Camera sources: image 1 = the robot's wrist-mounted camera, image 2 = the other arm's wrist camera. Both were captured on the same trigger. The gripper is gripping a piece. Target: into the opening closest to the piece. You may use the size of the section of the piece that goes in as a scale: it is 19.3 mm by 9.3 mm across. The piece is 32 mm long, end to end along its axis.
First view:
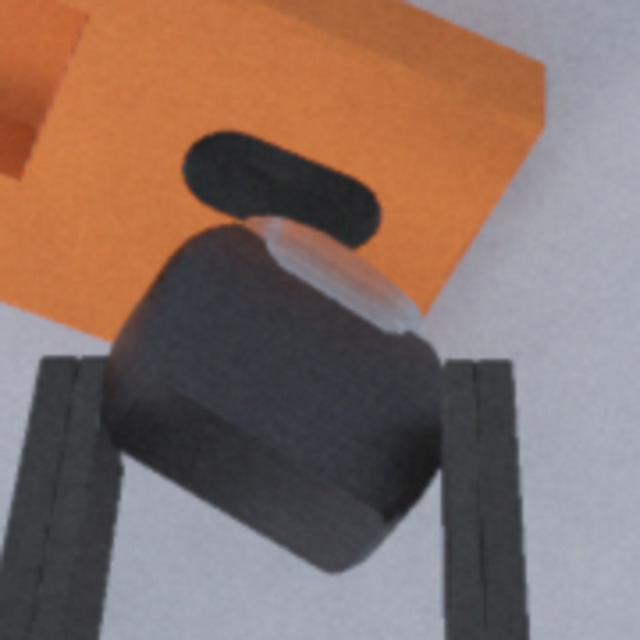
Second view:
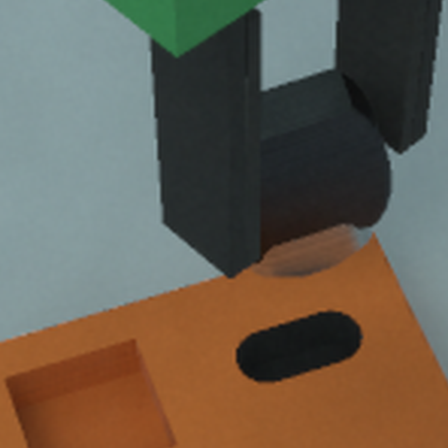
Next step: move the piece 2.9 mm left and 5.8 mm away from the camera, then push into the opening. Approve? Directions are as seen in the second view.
Not yet. That move goes the wrong way. Tilt the piece's rear end 10° right, pivoting on its tip. Twist it 6° counterclockwise, as seen from its rear end. Shift the piece 2.9 mm left and 5.8 mm toward the camera. Then slide it straight in.
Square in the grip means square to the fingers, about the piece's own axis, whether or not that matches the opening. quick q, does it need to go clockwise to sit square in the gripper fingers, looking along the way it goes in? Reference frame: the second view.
no
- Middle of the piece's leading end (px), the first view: [335, 262]
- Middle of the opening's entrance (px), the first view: [282, 193]
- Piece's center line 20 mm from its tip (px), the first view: [283, 391]
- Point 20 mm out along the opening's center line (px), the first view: [260, 330]
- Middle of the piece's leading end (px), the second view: [315, 262]
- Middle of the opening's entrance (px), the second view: [299, 346]
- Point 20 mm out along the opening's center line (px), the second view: [295, 263]
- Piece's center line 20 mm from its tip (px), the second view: [287, 172]
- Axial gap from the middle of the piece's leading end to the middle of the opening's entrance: 12.9 mm
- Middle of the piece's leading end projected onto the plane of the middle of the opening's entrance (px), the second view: [317, 315]
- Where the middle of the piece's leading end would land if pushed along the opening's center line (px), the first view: [346, 177]
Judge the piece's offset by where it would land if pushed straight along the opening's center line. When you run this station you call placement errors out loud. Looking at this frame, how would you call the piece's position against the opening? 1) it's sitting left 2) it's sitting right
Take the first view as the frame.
2
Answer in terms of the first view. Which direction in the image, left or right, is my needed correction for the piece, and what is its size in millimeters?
Left, 5.7 mm
